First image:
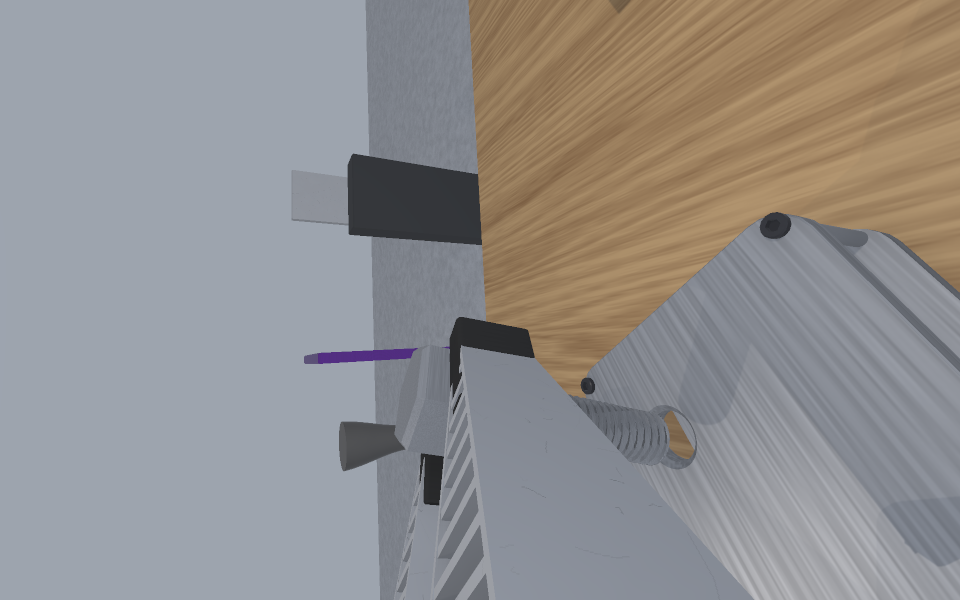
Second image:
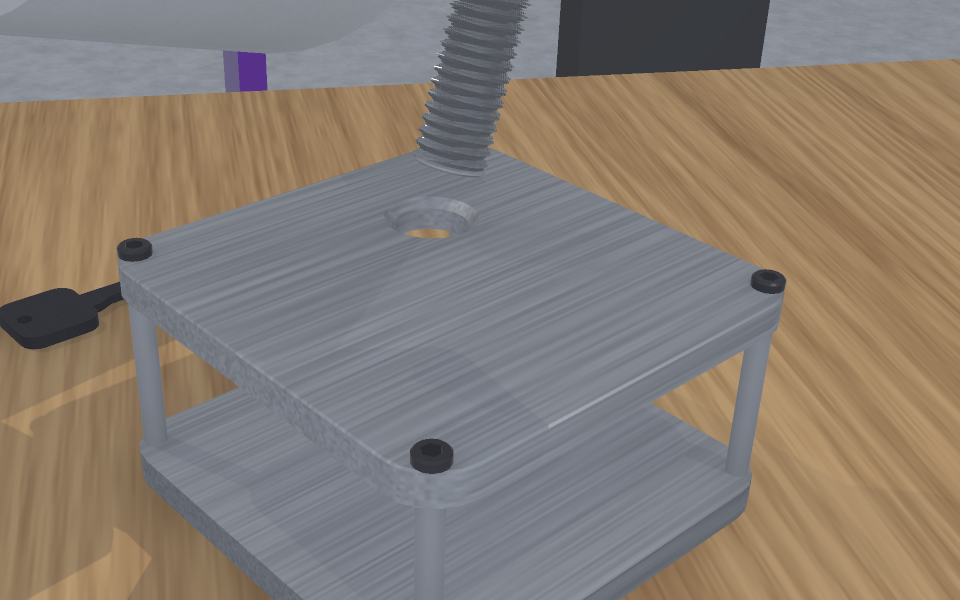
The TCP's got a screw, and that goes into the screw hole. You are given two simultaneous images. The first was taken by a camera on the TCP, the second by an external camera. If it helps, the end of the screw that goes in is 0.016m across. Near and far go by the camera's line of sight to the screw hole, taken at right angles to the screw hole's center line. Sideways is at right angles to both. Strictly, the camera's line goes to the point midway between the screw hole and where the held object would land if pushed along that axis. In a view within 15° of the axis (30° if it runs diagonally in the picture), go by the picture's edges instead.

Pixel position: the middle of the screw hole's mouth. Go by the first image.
(668, 436)
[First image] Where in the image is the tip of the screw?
(651, 438)
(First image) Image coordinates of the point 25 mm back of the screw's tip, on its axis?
(581, 425)
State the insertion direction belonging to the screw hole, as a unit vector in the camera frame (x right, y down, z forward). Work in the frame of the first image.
[0.88, 0.00, 0.47]
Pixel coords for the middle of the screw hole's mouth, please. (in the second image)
(431, 216)
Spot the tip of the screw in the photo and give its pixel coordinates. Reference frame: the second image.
(448, 165)
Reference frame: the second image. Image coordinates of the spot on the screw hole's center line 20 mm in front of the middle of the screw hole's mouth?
(433, 129)
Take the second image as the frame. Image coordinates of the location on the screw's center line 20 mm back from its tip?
(472, 71)
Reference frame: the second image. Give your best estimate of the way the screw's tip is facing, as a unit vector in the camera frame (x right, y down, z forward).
[-0.26, 0.92, 0.30]
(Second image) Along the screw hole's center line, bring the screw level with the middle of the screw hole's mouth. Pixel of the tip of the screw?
(446, 227)
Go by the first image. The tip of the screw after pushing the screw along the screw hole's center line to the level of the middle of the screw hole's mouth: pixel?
(682, 432)
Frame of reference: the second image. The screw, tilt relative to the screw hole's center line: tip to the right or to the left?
Left
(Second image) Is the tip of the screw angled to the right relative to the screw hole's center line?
No
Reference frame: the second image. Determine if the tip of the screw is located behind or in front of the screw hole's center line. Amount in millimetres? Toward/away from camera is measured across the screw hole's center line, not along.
5 mm in front
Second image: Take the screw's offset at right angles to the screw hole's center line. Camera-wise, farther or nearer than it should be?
Nearer
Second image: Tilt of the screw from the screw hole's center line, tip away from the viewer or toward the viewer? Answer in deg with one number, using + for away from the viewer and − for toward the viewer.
-11
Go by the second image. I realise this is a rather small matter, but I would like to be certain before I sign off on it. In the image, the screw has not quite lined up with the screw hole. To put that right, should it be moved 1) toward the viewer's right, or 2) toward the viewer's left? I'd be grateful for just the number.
2
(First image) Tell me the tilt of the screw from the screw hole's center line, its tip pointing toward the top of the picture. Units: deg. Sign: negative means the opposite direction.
-17
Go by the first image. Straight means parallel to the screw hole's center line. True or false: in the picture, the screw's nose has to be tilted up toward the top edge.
True
